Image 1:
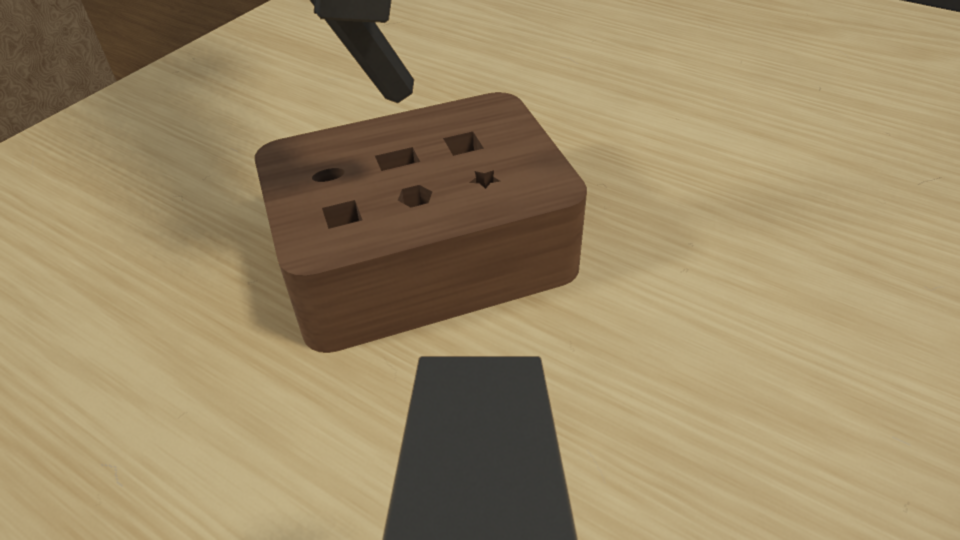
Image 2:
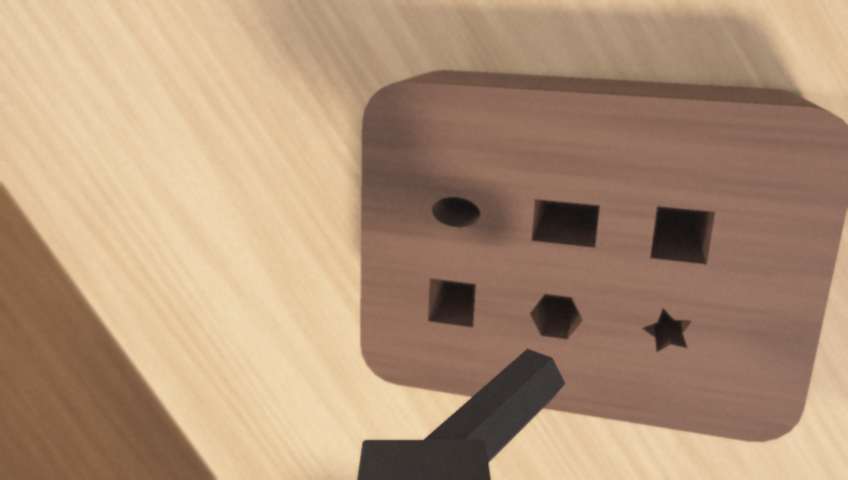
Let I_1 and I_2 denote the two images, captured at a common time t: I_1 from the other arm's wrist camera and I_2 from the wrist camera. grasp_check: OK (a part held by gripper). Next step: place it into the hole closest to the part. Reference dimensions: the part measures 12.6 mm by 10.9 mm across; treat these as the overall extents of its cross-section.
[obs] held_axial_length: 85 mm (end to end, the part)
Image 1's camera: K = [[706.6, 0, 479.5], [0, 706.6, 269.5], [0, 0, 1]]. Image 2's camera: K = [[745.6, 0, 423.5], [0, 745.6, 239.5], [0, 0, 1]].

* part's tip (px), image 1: x=400, y=90
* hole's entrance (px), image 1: x=415, y=196
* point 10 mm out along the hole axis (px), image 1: x=412, y=175
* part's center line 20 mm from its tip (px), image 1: x=373, y=53
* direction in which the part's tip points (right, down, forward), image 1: [0.36, 0.41, 0.84]
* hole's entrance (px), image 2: x=556, y=316
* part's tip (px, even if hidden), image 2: x=541, y=372
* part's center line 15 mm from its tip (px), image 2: x=502, y=409
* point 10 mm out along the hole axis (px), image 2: x=552, y=331
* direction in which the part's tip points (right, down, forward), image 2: [0.64, -0.38, 0.67]
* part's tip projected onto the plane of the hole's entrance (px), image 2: x=559, y=299
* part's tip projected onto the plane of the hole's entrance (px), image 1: x=412, y=188
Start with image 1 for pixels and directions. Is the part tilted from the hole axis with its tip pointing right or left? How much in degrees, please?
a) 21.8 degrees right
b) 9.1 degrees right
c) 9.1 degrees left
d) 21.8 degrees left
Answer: a
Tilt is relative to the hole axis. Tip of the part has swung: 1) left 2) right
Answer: 2
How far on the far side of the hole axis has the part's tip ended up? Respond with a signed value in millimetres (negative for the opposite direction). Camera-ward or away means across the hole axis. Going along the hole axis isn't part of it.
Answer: 5.2
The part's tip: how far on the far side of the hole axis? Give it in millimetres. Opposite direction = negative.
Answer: 5.2
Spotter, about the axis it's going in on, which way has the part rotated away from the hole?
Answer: Counterclockwise
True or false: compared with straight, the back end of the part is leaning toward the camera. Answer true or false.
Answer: true
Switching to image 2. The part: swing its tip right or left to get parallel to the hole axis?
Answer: left
